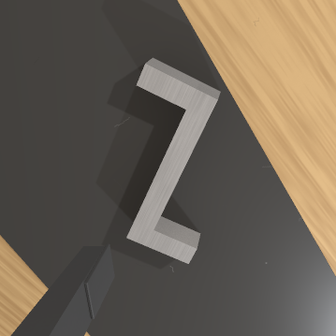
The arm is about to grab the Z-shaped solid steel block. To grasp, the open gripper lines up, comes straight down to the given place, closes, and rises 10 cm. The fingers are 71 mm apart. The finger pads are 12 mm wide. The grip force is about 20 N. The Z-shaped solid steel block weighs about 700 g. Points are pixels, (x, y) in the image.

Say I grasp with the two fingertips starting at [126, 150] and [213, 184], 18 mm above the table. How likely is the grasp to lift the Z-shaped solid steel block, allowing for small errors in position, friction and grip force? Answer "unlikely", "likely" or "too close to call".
likely
